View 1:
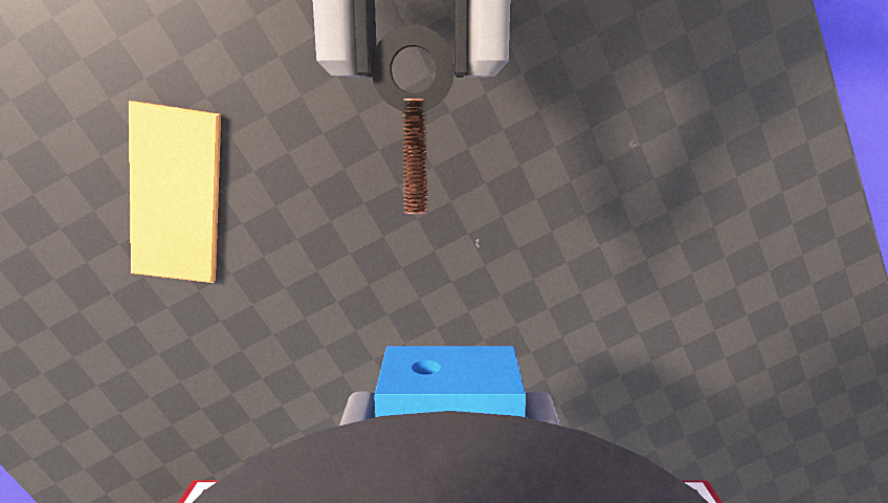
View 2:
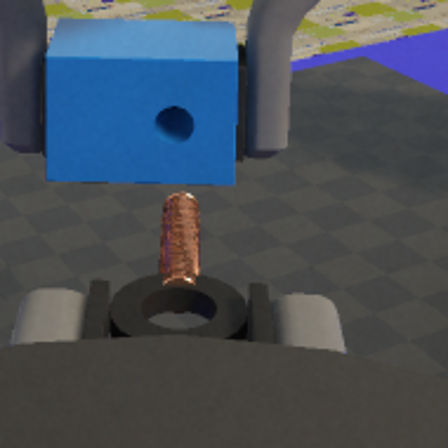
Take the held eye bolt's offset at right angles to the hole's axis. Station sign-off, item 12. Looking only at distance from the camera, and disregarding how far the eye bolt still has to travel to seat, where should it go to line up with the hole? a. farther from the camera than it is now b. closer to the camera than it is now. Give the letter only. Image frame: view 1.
a

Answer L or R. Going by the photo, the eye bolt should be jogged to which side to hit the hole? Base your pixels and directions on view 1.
R
